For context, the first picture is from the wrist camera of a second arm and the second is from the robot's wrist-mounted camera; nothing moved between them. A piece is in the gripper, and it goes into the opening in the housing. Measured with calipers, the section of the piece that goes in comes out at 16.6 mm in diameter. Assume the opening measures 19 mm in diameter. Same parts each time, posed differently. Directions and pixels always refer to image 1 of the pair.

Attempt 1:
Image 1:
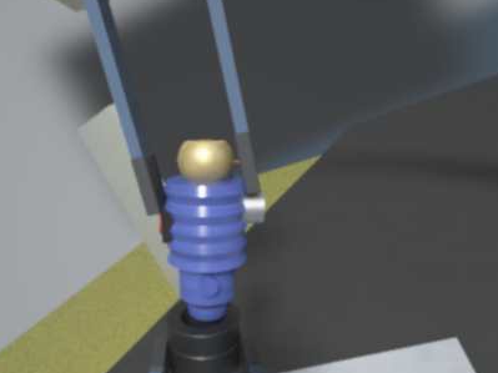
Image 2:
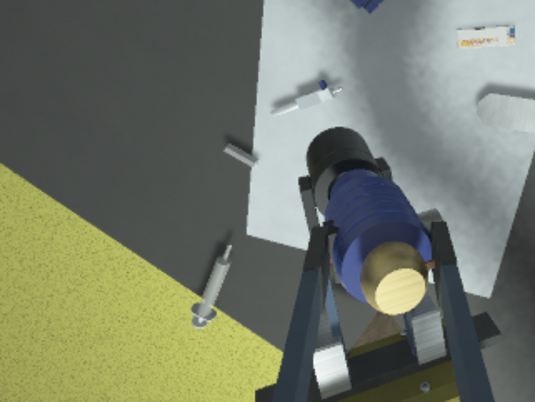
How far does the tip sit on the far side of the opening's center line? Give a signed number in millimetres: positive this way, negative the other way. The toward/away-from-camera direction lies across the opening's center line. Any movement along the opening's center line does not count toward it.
1.9
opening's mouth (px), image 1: (203, 314)
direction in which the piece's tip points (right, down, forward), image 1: [0.00, 0.95, 0.30]

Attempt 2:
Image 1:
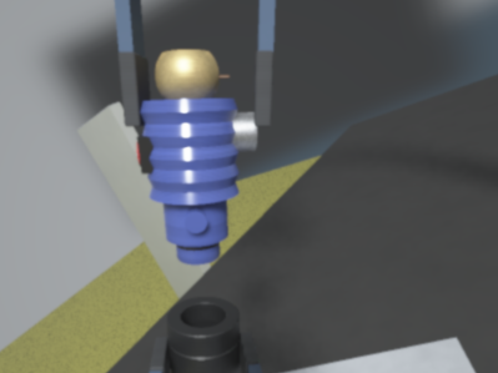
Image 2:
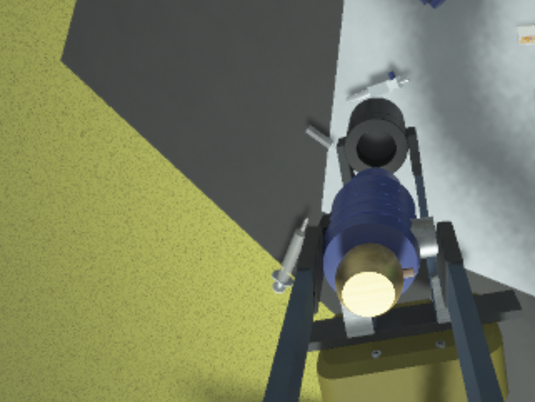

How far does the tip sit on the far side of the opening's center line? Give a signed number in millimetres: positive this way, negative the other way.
-4.8
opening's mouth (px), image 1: (203, 314)
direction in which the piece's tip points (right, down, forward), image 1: [0.03, 0.94, 0.33]

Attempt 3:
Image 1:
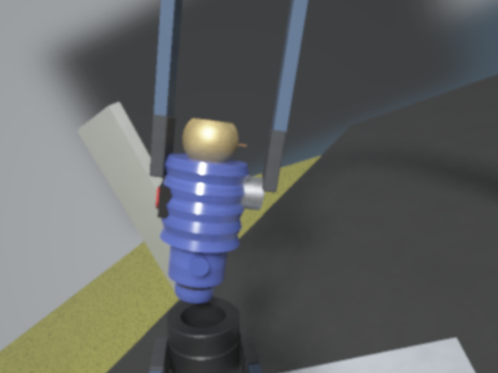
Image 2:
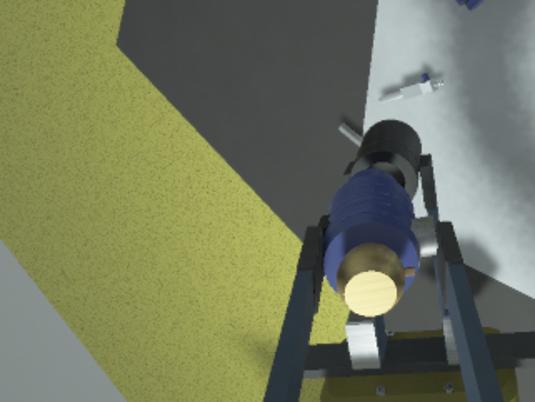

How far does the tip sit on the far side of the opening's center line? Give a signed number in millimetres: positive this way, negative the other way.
3.2
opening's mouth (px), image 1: (203, 314)
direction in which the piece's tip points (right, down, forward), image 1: [-0.12, 0.95, 0.28]
